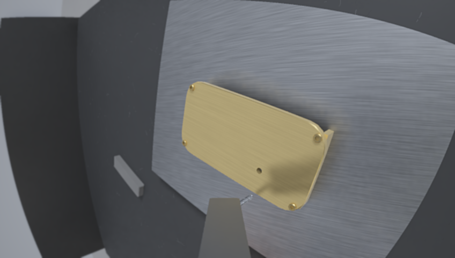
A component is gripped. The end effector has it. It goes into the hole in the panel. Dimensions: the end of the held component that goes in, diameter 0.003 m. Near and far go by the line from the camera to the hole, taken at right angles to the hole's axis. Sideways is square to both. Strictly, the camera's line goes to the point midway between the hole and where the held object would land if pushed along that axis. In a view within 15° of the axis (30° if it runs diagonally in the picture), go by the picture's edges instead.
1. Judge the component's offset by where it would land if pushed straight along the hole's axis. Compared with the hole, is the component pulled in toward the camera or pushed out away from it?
Pushed out
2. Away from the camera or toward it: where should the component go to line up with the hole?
Toward it
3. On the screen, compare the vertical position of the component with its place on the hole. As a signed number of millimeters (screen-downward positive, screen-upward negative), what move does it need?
-10.6 mm
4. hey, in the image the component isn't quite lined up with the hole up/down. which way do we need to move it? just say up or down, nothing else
up
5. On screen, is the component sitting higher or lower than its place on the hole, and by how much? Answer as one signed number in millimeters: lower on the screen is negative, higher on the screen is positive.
-10.6 mm
